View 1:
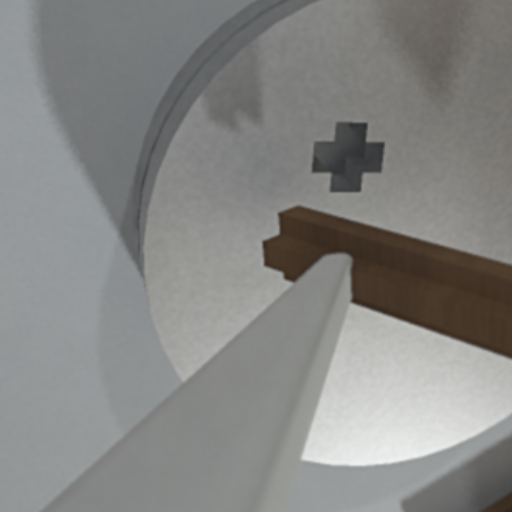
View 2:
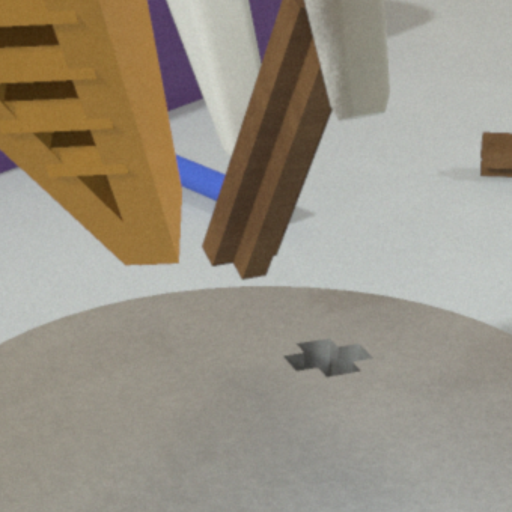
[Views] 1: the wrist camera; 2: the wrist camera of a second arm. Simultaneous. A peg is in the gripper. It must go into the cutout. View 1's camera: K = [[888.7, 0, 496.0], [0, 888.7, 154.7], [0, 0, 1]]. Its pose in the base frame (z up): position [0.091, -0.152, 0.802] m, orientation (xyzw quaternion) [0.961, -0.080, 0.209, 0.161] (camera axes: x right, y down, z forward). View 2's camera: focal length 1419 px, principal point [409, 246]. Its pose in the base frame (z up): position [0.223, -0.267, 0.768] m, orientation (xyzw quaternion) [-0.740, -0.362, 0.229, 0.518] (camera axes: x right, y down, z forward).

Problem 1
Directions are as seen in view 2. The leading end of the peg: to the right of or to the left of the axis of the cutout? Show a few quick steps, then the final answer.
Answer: Tip at [239, 251], cutout at [328, 357]
Gap along the axis ≈ 9.6 mm
Pushed straight in, it lands at [240, 334]
Its miss has a component of 88.2 px to the left
Scale that way ≈ 9.48 px/mm
Offset = 88.2 / 9.48 = 9.3 mm
Answer: left
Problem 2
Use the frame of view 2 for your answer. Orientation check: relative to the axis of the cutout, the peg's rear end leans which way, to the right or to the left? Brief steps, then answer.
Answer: Tip at [239, 251]
20 mm back along its center line: [289, 111]
If it were straight, that would be at [238, 64]
The difference has a component of 52.1 px to the right
At about 10.28 px/mm, that's 52.1 / 10.28 = 5.1 mm
Its rear end leans asin(5.1 / 20) = 15° that way, so its tip points to the left
Answer: right
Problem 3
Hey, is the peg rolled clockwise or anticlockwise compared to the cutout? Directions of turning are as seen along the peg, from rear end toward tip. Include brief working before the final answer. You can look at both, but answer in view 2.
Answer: Across its tip, its midline runs from [206, 256] to [271, 245]
Matched to the cutout, that would run from [205, 252] to [273, 249]
So it's rolled about 8° anticlockwise
Answer: anticlockwise
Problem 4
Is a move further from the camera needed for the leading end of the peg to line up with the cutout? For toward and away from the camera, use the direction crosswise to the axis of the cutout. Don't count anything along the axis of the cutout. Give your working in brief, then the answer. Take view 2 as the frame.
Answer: View 2: tip at [239, 251], cutout at [328, 357]
View 1: tip at [290, 242], cutout at [348, 157]
Let g be the gap along the axis, d the offset away from view 2's camera, and s the offset to the right in view 2
s ≈ -9.3 mm
In view 2 it looks 11.0 mm out along the axis: 0.9 g + 0.43 d + 0.01 s = 11.0
In view 1 it looks 2.1 mm out along the axis: 0.4 g - 0.86 d - 0.33 s = 2.1
Solving: g = 9.6 mm, d = 5.6 mm
Answer: no
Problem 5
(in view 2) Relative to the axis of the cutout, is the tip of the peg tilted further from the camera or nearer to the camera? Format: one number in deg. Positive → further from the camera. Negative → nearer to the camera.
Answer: +25
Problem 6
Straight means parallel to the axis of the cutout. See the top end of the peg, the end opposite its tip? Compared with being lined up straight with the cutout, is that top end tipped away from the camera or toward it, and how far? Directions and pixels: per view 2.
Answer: Toward the camera, 25 degrees.
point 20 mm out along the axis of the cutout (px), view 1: [405, 213]
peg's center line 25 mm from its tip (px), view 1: [477, 301]
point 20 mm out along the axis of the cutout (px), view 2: [331, 174]
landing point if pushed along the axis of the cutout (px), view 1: [272, 212]
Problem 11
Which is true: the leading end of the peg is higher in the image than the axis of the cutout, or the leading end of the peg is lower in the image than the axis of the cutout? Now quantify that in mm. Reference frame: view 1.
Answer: lower, 5.4 mm
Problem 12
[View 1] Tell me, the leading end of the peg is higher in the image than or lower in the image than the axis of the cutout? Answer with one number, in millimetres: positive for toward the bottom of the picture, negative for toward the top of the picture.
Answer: +5.4
